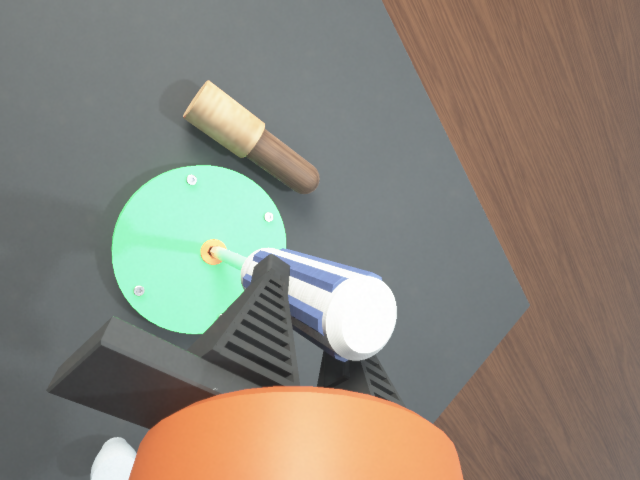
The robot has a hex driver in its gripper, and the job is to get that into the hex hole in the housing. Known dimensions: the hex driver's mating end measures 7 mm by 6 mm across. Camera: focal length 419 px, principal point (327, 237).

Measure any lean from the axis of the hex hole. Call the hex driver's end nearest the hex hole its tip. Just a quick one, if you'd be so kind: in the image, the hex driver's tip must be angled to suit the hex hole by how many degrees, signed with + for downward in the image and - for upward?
-3°
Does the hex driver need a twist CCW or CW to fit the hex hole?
It needs a 10° twist CCW.
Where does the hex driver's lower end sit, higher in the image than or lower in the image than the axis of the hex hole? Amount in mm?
Higher, 0.9 mm
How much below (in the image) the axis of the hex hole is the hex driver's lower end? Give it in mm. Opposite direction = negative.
-0.9
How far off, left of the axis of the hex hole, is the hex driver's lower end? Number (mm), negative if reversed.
-0.5
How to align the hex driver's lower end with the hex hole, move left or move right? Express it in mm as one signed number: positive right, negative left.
-0.5
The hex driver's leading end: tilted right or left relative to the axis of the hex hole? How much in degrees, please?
Left, 1°
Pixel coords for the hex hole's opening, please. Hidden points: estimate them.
(214, 252)
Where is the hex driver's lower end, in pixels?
(215, 251)
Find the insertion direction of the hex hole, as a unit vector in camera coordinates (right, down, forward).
[-0.47, -0.13, 0.87]
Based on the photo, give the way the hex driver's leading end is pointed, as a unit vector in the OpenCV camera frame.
[-0.48, -0.09, 0.87]
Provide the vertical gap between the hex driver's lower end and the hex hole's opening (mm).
1.4 mm
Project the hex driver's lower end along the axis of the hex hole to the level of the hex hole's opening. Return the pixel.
(215, 250)
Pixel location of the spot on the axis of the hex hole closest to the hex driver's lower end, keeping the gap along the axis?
(214, 252)
